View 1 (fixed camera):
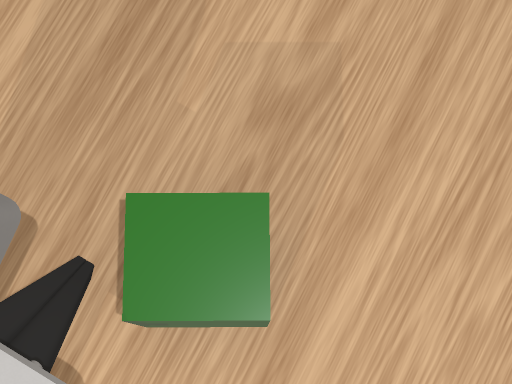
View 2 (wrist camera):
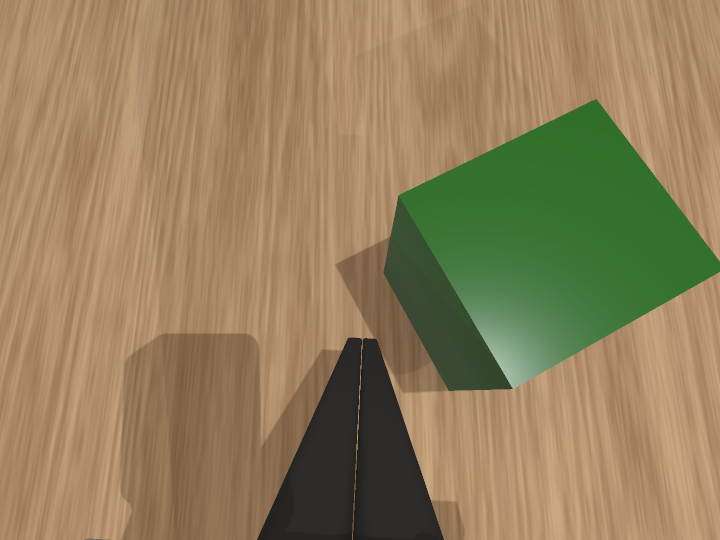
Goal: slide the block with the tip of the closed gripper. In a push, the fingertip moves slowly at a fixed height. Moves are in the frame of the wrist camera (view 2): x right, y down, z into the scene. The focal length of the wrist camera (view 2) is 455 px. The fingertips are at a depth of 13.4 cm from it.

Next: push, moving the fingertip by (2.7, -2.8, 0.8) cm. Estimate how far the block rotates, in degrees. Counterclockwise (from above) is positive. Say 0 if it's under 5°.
-13
